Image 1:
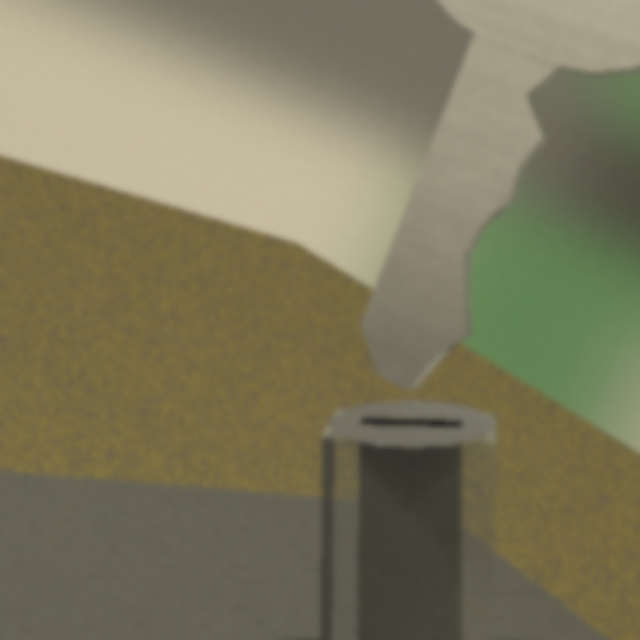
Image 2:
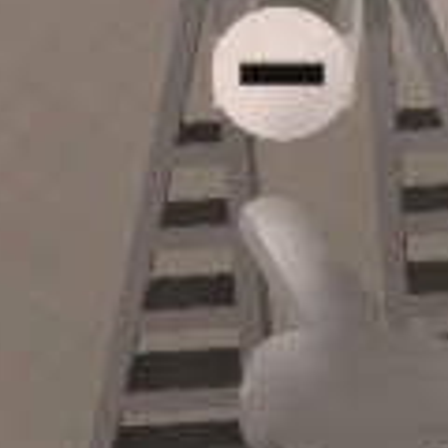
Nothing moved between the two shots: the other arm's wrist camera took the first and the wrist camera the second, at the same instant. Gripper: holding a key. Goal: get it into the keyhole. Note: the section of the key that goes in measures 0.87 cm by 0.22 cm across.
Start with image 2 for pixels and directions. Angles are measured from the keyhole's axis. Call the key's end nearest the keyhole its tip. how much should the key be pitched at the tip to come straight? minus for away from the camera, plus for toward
+7°

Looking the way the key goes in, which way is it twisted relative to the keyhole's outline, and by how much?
Clockwise, 14°

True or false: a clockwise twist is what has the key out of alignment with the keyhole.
True

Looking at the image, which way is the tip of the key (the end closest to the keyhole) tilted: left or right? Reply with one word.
left

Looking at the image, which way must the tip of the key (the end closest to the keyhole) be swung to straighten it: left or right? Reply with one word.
right

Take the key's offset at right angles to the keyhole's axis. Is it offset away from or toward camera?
Away

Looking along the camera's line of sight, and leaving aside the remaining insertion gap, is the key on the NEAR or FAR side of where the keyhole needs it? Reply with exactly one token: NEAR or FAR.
FAR
